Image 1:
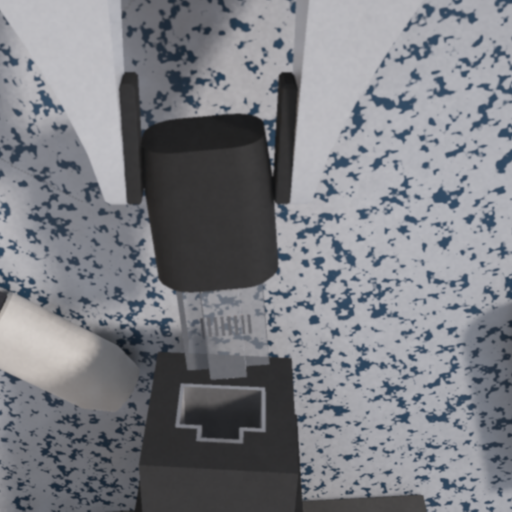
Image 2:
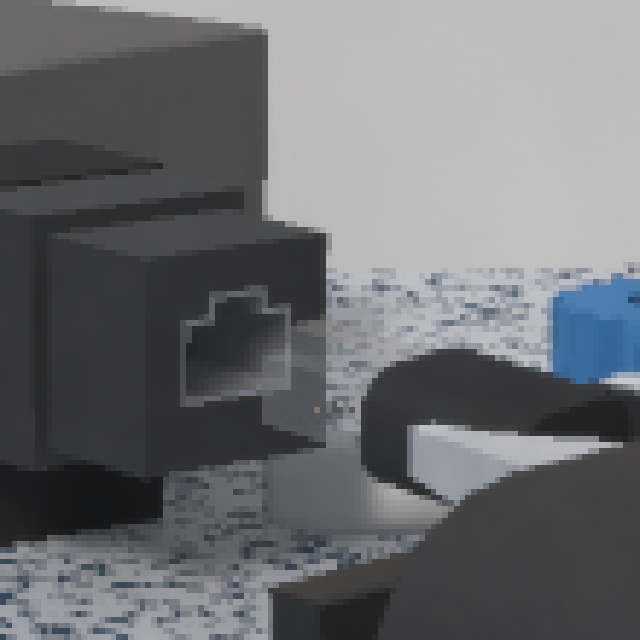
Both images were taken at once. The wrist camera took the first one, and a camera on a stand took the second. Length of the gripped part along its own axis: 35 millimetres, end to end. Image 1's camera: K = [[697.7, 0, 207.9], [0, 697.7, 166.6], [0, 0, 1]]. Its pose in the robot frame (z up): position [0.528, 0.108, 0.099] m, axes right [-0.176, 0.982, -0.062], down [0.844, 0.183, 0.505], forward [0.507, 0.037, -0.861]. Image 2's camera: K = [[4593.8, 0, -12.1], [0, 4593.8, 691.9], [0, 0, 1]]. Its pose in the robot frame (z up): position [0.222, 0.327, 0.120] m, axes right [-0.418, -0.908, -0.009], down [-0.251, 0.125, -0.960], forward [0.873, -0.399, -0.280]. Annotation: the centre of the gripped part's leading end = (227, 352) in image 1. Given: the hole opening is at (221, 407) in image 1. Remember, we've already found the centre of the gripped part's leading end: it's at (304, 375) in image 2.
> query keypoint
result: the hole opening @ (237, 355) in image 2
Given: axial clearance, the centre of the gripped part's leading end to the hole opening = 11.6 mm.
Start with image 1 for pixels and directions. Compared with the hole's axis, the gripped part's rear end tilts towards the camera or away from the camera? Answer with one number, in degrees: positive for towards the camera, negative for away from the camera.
-4
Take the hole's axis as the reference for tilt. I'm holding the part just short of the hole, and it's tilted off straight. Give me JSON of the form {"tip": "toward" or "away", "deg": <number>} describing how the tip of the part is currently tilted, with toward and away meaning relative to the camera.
{"tip": "toward", "deg": 4}
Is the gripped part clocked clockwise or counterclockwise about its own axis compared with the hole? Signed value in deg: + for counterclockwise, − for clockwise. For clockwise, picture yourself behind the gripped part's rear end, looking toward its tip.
4
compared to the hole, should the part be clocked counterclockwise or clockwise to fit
clockwise
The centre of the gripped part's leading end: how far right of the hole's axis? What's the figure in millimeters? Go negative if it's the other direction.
0.8
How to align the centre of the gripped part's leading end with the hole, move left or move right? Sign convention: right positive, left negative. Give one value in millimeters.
-0.8
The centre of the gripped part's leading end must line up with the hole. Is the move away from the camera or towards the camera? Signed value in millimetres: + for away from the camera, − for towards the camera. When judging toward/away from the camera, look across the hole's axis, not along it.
0.1
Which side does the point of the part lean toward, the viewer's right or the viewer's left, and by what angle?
The viewer's right, 6°
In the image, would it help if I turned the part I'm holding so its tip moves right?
No
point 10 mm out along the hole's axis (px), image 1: (222, 360)
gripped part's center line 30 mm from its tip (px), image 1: (207, 168)
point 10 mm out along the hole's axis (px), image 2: (300, 372)
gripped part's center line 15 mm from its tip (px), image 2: (416, 412)
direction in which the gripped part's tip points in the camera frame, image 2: [-0.65, -0.28, 0.70]
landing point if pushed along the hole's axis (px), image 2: (230, 355)
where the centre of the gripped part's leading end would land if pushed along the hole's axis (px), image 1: (226, 407)
